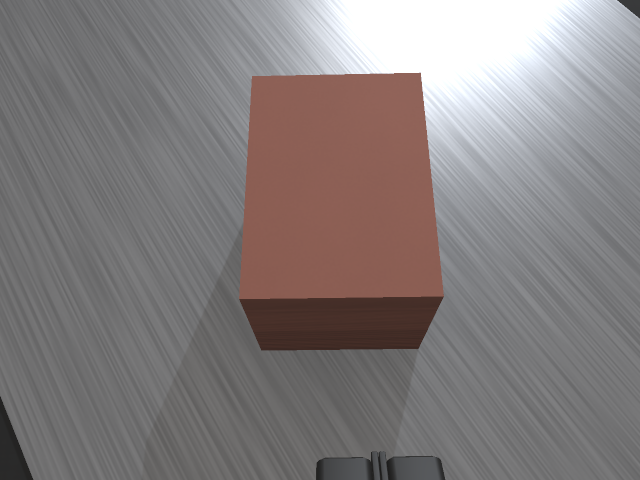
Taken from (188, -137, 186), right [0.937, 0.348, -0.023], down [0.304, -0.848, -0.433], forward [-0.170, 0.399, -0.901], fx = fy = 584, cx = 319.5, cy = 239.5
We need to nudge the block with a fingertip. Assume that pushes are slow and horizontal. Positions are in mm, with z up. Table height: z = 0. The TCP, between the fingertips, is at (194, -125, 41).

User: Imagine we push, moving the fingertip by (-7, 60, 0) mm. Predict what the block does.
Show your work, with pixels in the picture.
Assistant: The push goes from (377, 477) to (420, 246).
In the picture, it goes mostly up.
The center of mass is at (338, 217). Projected to the push's height, it's at (338, 190).
The push's line passes right of the center of mass.
Pushing up, right of the center of mass, turns it counterclockwise.
Answer: It slides, and turns counterclockwise by about 15° (seen from above).

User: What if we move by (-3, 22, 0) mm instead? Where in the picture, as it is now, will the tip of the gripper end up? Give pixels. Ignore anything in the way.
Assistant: (391, 382)

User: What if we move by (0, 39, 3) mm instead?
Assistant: (425, 319)

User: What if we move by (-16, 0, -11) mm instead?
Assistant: (315, 456)
